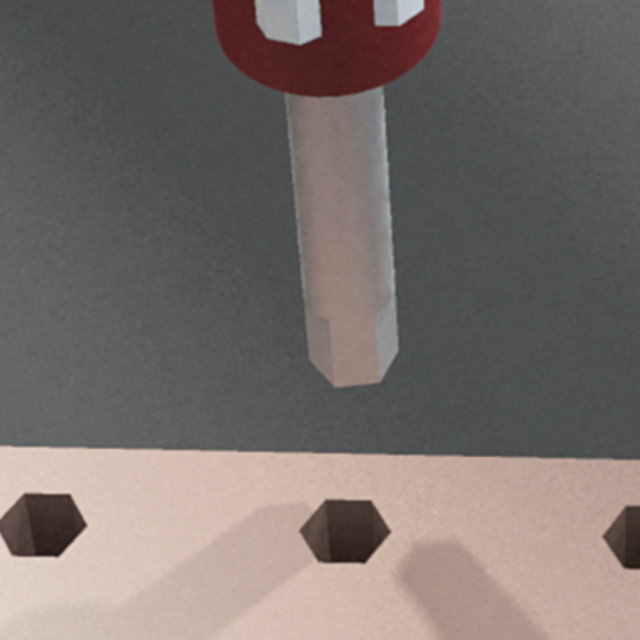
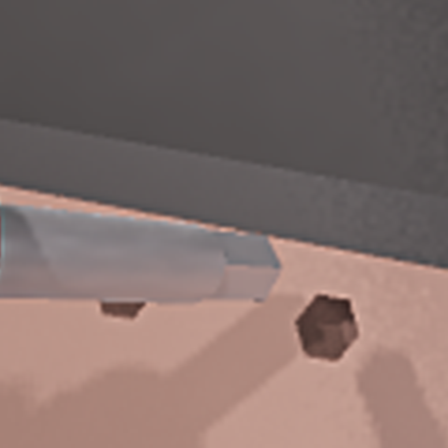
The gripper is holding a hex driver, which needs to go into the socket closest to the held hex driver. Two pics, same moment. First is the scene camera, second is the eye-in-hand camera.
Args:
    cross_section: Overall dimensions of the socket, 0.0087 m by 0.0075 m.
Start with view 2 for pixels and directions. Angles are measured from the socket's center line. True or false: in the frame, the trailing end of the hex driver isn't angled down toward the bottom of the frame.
False
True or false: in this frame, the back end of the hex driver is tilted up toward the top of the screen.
False
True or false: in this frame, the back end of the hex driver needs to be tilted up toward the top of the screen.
True
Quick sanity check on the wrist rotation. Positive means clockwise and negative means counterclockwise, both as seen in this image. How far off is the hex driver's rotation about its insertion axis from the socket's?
-10°
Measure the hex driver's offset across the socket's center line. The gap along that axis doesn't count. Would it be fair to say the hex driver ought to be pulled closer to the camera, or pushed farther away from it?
pushed
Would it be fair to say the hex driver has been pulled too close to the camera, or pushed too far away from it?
pulled
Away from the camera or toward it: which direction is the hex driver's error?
Toward the camera.
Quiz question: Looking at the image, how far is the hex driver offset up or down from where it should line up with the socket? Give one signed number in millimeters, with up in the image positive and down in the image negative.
+5.7 mm
